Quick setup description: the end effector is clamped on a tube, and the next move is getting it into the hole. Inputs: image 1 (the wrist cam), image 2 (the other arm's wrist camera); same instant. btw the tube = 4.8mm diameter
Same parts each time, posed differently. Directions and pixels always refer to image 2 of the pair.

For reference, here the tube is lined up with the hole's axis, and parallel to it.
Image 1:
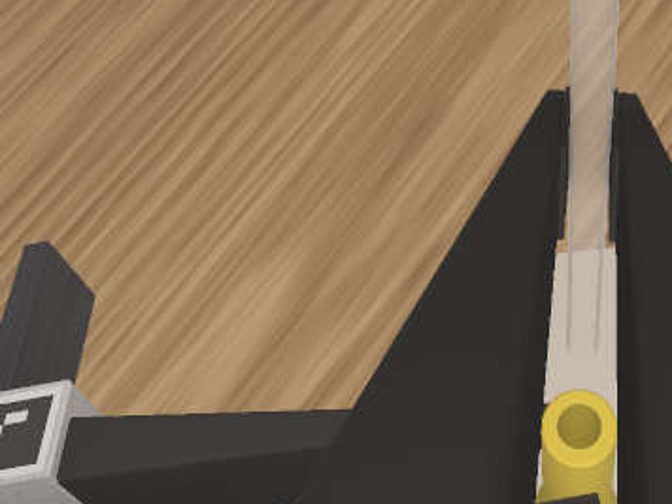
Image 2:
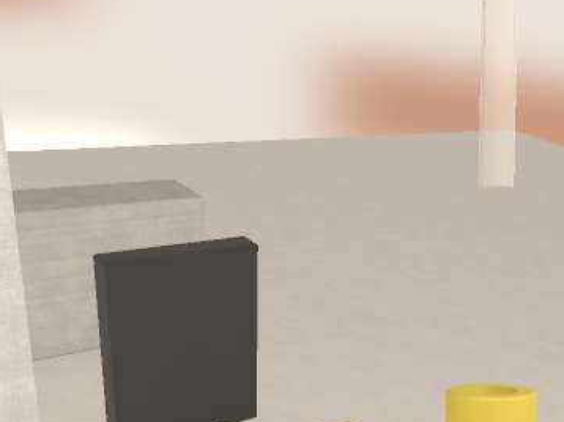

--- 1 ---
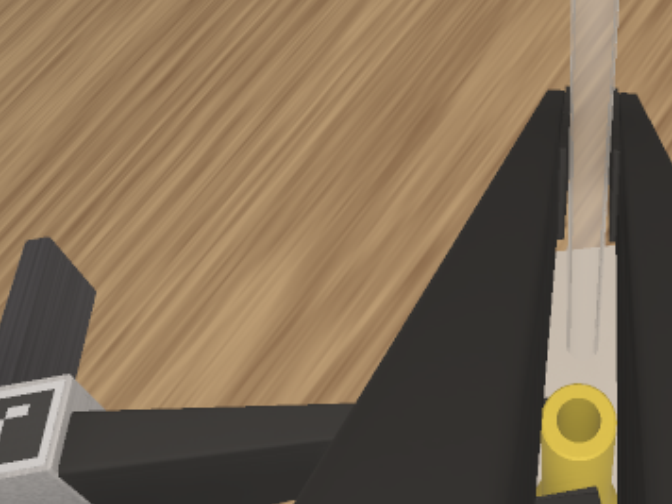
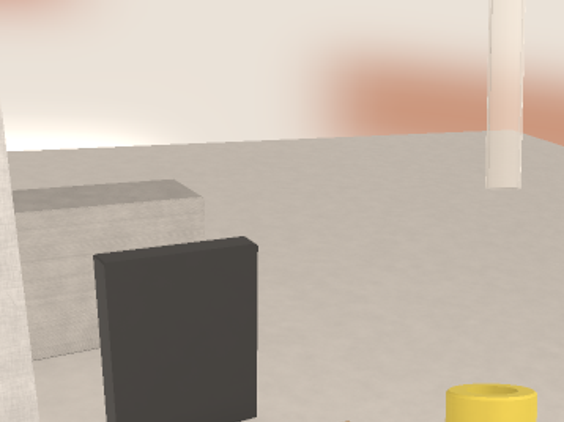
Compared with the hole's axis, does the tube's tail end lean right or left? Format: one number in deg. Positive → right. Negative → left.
0
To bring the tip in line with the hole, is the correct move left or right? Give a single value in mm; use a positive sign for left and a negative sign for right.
1
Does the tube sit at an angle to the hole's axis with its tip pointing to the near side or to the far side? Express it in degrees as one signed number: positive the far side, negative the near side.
0
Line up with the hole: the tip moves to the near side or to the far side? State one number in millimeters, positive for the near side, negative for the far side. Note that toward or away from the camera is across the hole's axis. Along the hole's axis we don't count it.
0

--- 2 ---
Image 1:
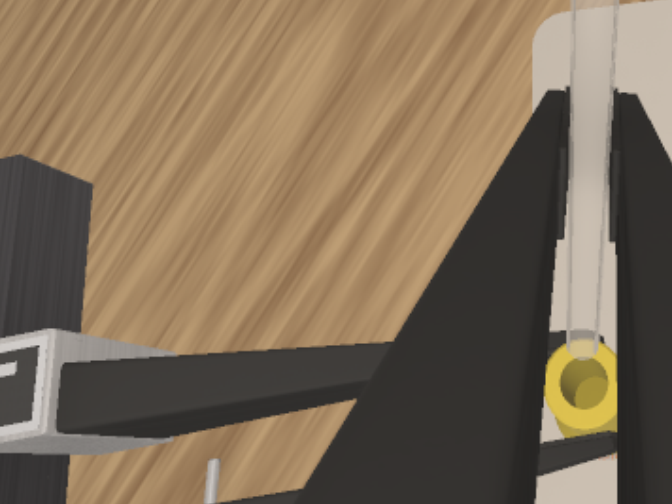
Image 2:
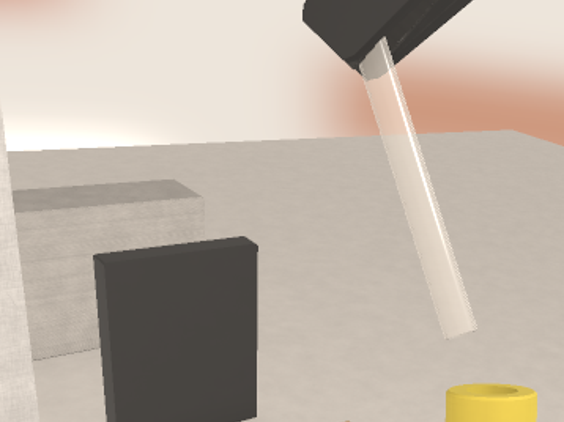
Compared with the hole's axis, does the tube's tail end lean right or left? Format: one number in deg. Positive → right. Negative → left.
-19
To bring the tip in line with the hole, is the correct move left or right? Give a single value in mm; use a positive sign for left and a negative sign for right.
-4
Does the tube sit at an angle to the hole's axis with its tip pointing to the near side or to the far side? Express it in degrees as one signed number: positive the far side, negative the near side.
-9
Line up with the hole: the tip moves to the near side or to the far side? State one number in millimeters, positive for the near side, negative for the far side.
1

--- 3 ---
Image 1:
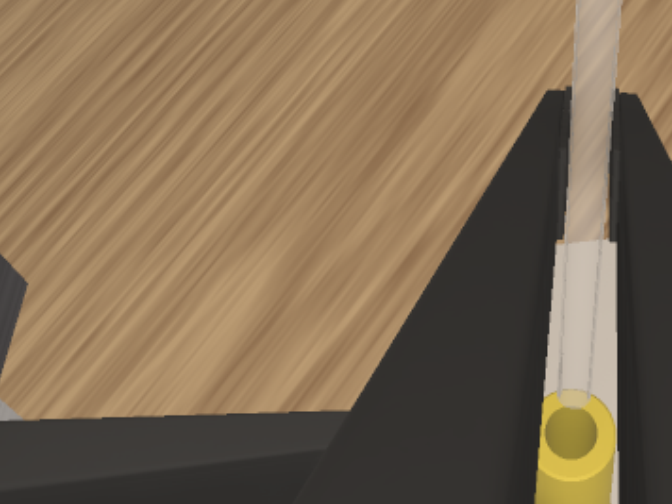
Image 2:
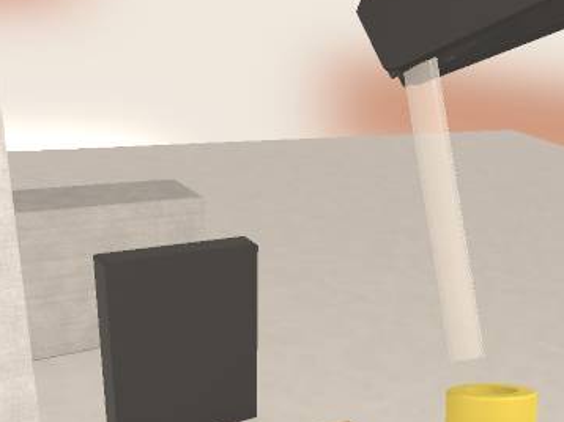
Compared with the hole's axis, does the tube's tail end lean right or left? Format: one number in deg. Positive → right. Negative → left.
-10
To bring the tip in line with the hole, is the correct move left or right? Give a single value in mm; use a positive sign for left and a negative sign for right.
-3
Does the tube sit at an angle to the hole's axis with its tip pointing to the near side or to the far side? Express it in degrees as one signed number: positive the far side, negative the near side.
-3
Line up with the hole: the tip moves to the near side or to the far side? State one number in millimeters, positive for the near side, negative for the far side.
1

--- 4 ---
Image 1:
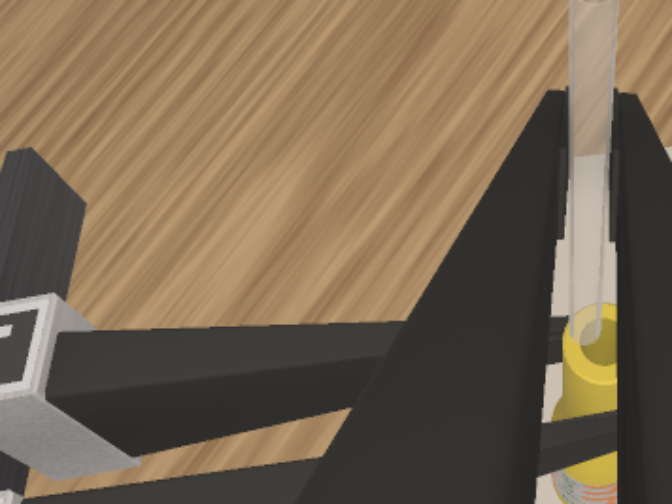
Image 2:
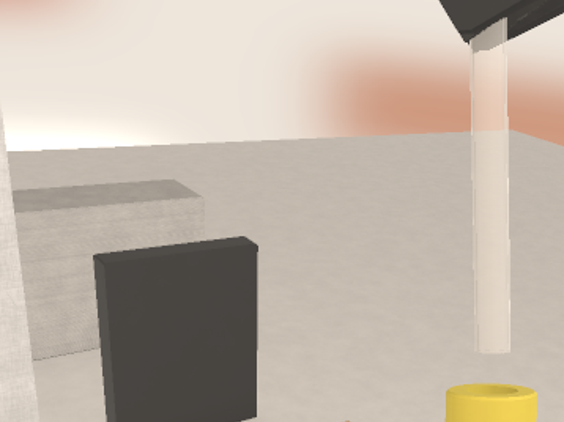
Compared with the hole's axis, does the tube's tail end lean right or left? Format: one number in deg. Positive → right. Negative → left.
-2
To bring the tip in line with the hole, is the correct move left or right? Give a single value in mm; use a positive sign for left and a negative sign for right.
0
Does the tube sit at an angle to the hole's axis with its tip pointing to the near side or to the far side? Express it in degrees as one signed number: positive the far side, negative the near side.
0
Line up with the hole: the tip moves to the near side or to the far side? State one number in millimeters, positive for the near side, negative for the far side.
-3

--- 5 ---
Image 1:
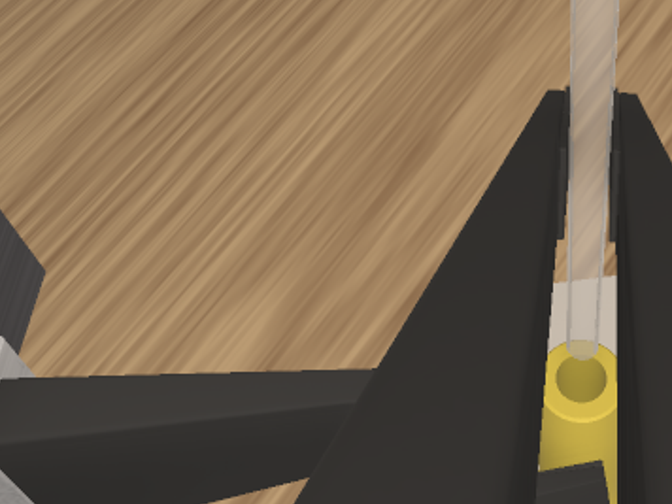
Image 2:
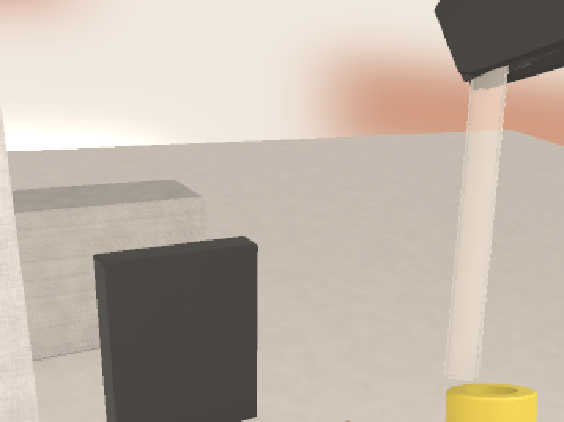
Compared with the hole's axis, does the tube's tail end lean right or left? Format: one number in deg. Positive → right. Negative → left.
4
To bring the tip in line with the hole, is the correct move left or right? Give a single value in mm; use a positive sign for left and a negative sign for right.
-4
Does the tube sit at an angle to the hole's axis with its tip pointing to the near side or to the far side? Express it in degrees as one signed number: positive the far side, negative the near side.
1
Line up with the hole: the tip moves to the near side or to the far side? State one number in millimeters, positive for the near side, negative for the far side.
1
